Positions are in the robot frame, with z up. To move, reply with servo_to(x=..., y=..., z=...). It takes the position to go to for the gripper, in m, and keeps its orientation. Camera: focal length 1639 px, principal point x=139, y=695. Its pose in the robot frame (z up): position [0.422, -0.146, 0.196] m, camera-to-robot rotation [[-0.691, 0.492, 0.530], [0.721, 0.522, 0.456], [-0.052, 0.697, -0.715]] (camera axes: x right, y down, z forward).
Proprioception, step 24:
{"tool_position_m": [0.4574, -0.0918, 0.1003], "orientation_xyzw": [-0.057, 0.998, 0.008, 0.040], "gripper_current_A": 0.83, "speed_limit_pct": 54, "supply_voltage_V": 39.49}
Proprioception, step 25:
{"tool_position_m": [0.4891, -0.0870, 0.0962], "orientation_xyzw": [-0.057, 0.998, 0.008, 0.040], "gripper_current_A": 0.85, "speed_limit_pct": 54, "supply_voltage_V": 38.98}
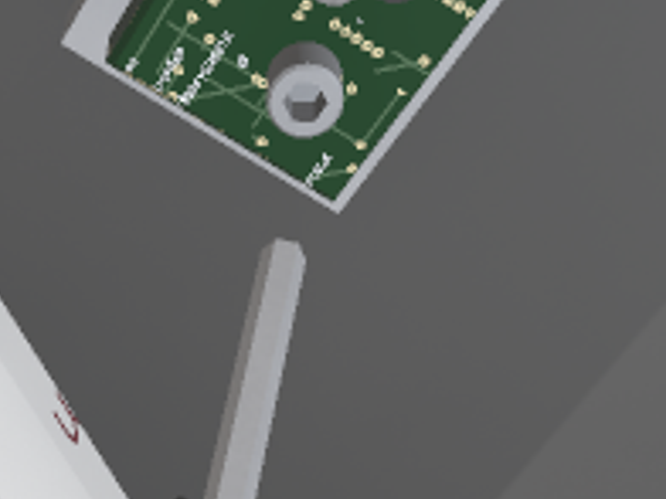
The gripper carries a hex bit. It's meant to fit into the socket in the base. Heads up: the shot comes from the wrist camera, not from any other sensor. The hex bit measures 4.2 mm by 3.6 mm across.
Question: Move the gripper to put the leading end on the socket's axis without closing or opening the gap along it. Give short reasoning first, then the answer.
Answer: Now at [0.4891, -0.0870, 0.0962]
Move by [-0.0006, 0.0032, 0.0000]
x: 0.4891 - 0.0006 = 0.4885
y: -0.0870 + 0.0032 = -0.0838
z: 0.0962 + 0.0000 = 0.0962
Answer: servo_to(x=0.4885, y=-0.0838, z=0.0962)
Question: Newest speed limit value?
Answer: 54%
